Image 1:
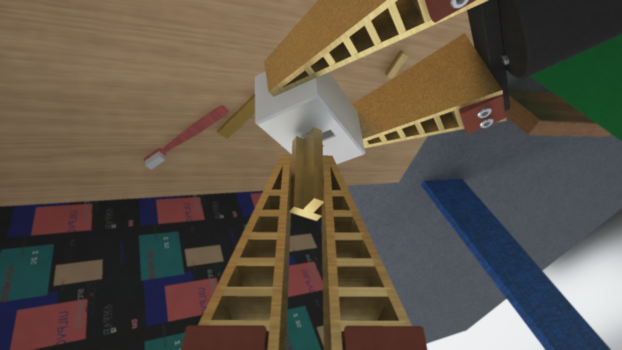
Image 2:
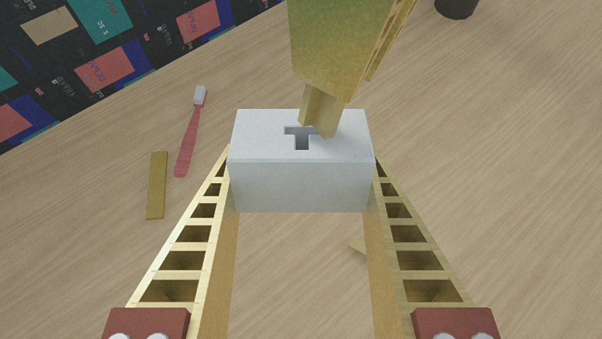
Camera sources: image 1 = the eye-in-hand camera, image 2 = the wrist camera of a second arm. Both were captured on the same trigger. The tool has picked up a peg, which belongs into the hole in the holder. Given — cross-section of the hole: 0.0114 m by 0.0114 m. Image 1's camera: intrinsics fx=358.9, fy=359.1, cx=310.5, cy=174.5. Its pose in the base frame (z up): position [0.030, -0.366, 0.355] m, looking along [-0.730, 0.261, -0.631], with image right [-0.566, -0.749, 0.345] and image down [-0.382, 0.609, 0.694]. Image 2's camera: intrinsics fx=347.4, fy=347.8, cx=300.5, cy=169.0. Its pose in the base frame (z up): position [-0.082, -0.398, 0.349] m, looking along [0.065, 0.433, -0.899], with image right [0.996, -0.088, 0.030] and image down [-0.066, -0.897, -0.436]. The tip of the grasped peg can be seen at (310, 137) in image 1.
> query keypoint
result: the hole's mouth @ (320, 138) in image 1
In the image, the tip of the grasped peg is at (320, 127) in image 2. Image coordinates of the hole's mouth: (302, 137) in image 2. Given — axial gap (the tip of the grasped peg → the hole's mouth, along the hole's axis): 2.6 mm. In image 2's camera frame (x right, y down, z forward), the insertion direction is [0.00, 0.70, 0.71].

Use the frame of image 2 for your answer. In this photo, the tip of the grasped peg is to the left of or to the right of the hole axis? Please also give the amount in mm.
Right, 5.7 mm
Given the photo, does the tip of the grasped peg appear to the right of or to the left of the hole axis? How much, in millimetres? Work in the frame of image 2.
Right, 5.7 mm
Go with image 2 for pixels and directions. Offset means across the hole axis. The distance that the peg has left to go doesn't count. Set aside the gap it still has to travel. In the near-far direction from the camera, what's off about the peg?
It's too far from the camera.
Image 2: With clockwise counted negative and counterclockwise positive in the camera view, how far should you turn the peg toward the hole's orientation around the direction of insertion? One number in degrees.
-30°
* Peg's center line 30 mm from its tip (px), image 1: (310, 198)
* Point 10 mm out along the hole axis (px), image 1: (322, 158)
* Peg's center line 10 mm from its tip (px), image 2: (327, 102)
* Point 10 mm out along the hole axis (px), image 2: (302, 111)
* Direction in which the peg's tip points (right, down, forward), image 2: [-0.18, 0.68, 0.71]
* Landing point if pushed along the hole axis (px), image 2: (319, 134)
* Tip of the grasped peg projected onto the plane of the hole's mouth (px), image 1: (310, 132)
